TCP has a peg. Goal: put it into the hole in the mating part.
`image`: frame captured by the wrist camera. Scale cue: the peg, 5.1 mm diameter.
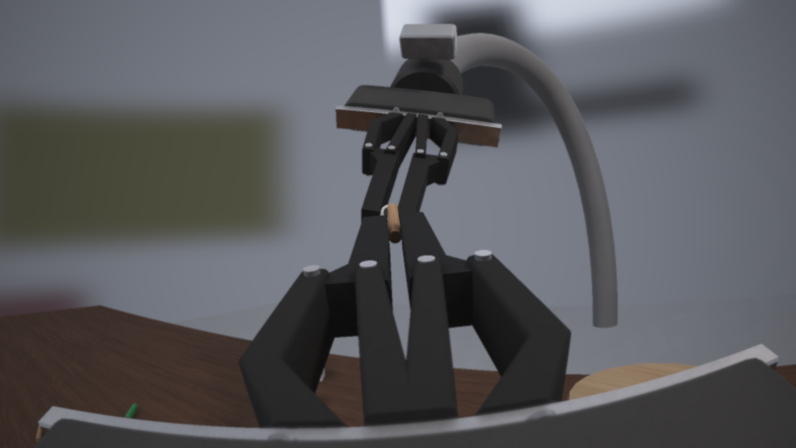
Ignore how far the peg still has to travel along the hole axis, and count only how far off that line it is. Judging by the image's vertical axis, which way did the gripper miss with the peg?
Up
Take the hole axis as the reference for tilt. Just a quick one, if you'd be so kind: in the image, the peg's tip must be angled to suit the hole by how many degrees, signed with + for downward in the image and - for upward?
+28.4°
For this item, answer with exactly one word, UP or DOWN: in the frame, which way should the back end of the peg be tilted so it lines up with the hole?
UP
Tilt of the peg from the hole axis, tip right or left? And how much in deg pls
1.0° right
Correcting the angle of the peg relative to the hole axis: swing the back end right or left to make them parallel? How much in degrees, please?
1.0° right
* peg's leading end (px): (392, 208)
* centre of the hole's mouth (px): (388, 212)
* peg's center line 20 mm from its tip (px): (393, 218)
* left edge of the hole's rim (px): (383, 212)
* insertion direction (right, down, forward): [-0.03, 0.22, 0.98]
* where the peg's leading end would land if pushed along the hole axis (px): (392, 209)
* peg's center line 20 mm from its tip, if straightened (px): (394, 196)
